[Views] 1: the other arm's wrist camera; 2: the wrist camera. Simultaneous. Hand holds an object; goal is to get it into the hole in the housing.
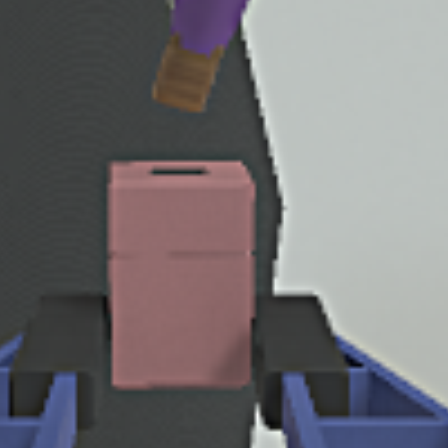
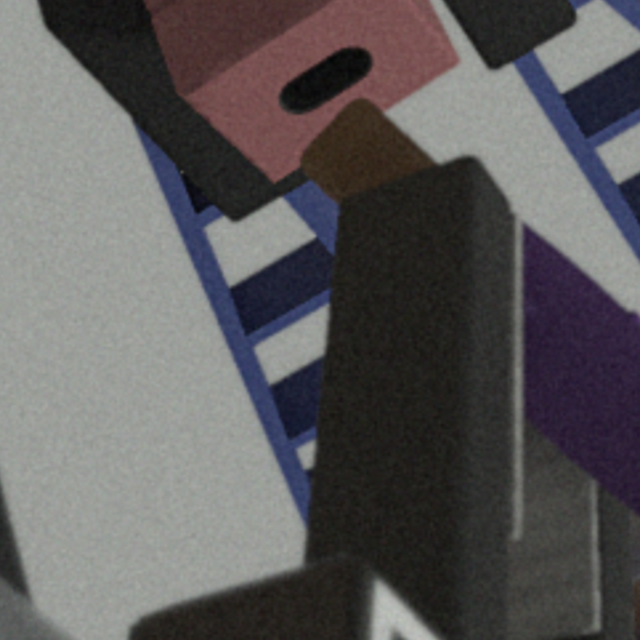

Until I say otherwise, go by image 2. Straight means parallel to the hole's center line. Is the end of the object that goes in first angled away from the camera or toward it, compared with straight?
toward
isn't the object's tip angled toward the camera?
yes
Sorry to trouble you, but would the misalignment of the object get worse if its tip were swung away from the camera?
No
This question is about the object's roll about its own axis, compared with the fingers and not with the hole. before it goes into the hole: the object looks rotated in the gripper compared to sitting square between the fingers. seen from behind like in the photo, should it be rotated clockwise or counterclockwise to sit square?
clockwise
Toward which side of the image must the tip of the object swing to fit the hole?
Right
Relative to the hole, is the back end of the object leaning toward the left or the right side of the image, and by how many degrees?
Toward the right side, 20 degrees
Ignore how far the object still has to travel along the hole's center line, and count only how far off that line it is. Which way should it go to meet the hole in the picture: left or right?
Right
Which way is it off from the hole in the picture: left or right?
Left
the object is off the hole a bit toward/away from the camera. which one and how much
toward, 3.1 mm
